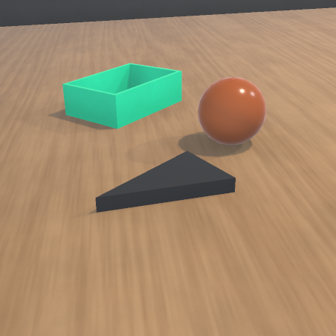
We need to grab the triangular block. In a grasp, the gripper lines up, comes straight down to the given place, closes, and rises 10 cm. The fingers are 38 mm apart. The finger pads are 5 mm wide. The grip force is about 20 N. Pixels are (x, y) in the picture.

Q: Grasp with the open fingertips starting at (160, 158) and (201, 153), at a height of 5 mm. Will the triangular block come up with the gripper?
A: No.
